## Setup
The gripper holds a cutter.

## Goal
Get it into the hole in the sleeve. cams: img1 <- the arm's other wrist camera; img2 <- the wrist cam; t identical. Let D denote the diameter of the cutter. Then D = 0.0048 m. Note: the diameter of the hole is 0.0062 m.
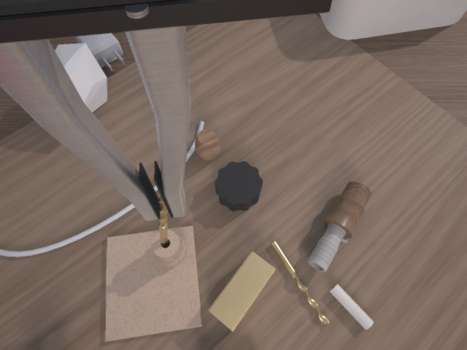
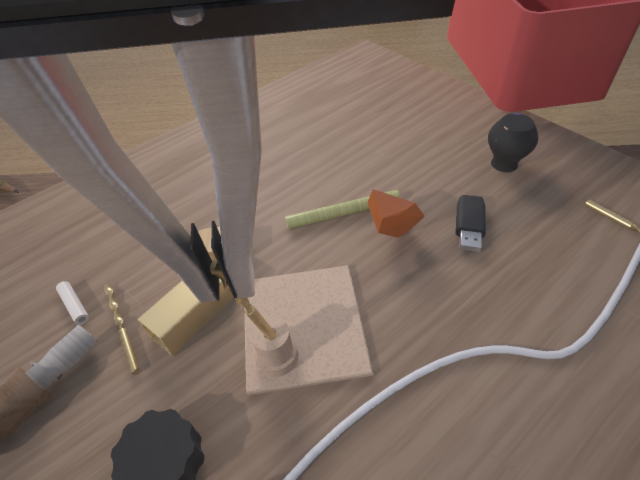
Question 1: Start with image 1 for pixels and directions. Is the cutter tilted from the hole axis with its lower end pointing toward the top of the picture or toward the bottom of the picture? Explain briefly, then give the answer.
Lower end at x=163, y=240
50 mm back along its center line: x=162, y=209
If it were straight, that would be at x=144, y=218
The difference has a component of 9.7 px toward the top of the picture
At about 1.89 px/mm, that's 9.7 / 1.89 = 5.1 mm
Its upper end leans asin(5.1 / 50) = 6° that way, so its lower end points toward the bottom of the picture
Answer: Down
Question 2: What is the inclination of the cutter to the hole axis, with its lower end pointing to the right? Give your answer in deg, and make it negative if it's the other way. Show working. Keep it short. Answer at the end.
Lower end at x=163, y=240
50 mm back along its center line: x=162, y=209
If it were straight, that would be at x=144, y=218
The difference has a component of 16.4 px to the right
At about 1.95 px/mm, that's 16.4 / 1.95 = 8.4 mm
Its upper end leans asin(8.4 / 50) = 10° that way, so its lower end points to the left
Answer: -10
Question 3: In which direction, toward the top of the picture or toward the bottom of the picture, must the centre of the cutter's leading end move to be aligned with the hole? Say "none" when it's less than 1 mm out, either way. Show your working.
Lower end at x=163, y=240, hole at x=165, y=243
Gap along the axis ≈ 0.5 mm
Pushed straight in, it lands at x=163, y=240
Its miss has a component of 3.0 px toward the top of the picture
Scale that way ≈ 1.54 px/mm
Offset = 3.0 / 1.54 = 1.9 mm
Answer: Down
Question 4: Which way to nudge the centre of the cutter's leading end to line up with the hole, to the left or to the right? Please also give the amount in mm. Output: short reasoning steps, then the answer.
Lower end at x=163, y=240, hole at x=165, y=243
Gap along the axis ≈ 0.5 mm
Pushed straight in, it lands at x=163, y=240
Its miss has a component of 1.8 px to the left
Scale that way ≈ 1.54 px/mm
Offset = 1.8 / 1.54 = 1.2 mm
Answer: 1.2 mm right
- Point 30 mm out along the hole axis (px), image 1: x=155, y=231
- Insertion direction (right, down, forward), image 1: [-0.01, 0.41, 0.91]
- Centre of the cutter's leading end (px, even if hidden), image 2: x=271, y=335
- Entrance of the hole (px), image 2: x=269, y=332
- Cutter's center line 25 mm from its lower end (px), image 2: x=252, y=313
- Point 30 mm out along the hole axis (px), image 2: x=258, y=297
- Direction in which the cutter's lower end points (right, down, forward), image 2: [0.23, 0.56, 0.80]
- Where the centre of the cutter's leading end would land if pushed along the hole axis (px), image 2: x=271, y=336
